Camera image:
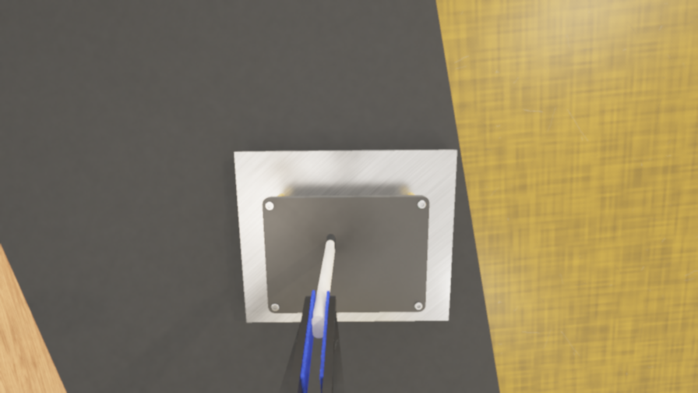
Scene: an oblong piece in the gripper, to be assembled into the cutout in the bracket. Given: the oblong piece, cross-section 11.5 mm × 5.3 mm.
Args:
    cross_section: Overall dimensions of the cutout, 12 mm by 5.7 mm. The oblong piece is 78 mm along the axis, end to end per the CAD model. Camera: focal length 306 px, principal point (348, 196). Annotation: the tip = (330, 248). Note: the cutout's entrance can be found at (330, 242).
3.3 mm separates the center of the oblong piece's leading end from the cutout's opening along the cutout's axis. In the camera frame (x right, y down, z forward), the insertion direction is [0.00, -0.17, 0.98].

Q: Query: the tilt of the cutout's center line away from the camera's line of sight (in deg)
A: 18.8°
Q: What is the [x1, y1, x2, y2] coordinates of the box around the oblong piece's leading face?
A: [326, 240, 334, 255]
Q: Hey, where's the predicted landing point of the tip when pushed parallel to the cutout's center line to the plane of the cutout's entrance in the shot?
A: (330, 246)
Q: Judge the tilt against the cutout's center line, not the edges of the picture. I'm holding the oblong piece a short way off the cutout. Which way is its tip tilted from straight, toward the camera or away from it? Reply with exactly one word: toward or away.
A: toward
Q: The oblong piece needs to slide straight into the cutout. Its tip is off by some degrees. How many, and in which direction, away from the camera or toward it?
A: 6.0 degrees, toward the camera.
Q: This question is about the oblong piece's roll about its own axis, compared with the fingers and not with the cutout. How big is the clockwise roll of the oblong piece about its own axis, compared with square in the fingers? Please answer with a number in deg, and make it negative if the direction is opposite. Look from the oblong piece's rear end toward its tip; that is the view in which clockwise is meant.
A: 0.0
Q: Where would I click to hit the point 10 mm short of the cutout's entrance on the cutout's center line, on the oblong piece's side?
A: (329, 247)
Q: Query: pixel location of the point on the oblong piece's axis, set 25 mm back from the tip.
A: (327, 266)
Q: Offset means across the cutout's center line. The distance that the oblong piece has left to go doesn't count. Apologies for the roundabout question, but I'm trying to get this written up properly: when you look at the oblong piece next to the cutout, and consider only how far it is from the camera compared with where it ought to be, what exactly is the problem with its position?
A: It's too far from the camera
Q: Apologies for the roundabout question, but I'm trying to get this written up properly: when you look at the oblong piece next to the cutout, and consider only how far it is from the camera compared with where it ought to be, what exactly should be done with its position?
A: Move it closer to the camera
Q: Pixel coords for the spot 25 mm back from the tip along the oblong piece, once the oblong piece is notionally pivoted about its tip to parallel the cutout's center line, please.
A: (328, 262)
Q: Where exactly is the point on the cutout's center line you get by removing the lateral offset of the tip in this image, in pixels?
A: (330, 244)
